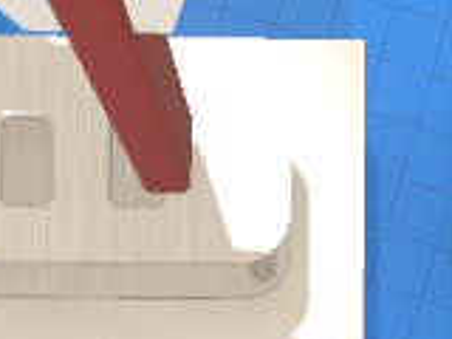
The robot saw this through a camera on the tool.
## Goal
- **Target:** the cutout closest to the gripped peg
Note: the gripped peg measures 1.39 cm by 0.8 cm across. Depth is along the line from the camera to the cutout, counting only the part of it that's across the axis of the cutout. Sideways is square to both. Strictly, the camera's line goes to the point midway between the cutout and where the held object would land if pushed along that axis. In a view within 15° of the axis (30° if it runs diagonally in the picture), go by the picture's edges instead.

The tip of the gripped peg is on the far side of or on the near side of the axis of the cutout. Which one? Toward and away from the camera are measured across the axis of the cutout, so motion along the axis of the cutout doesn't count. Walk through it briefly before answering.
Tip at [167, 151], cutout at [135, 159]
Gap along the axis ≈ 7.4 mm
Pushed straight in, it lands at [172, 166]
Its miss has a component of 19.0 px to the near side
Scale that way ≈ 5.94 px/mm
Offset = 19.0 / 5.94 = 3.2 mm
Answer: near side

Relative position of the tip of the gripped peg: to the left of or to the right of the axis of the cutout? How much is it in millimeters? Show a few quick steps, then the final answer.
Tip at [167, 151], cutout at [135, 159]
Gap along the axis ≈ 7.4 mm
Pushed straight in, it lands at [172, 166]
Its miss has a component of 32.1 px right
Scale that way ≈ 5.89 px/mm
Offset = 32.1 / 5.89 = 5.4 mm
Answer: right, 5.4 mm
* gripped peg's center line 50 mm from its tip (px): [110, 9]
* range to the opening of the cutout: 20.8 cm
